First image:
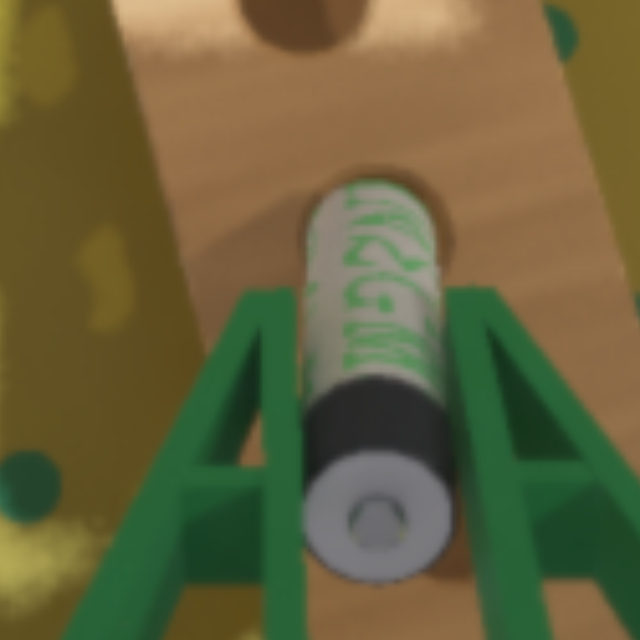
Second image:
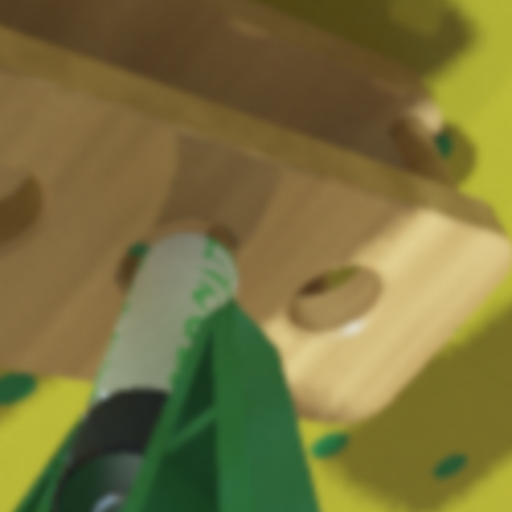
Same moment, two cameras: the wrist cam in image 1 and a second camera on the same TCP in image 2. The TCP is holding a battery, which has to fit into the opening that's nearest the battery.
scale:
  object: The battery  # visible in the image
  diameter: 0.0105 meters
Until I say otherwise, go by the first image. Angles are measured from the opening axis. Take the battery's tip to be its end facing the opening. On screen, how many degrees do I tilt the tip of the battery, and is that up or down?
32°, down

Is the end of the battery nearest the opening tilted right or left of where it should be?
right

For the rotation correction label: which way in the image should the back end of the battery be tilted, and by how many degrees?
Right, 2°
